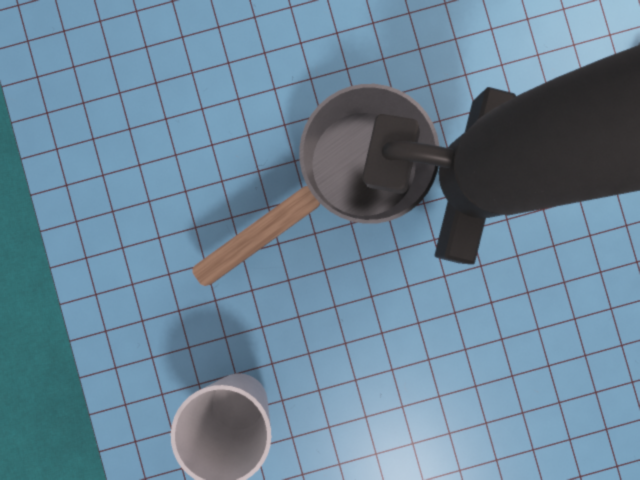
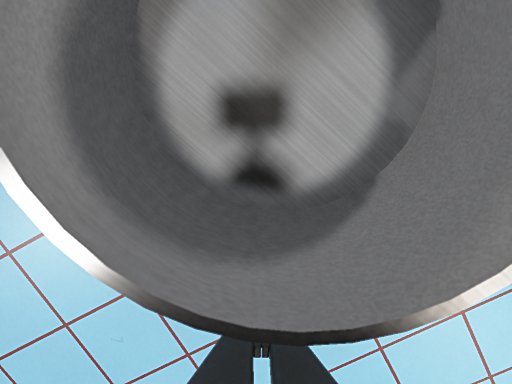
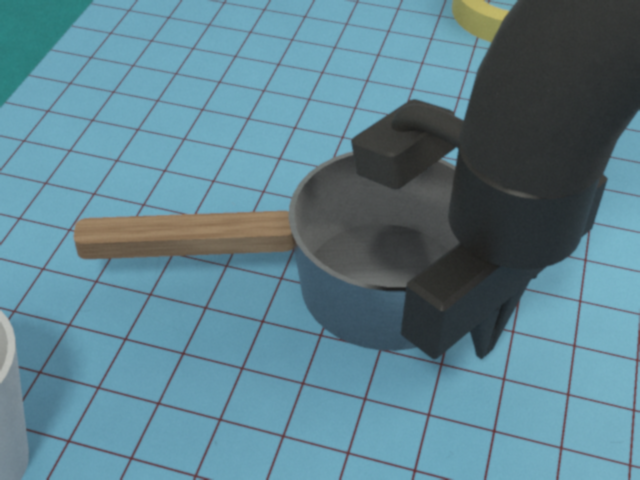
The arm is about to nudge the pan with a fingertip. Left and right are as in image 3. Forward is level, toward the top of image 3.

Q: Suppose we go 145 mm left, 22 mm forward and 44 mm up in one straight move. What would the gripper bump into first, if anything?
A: The pan
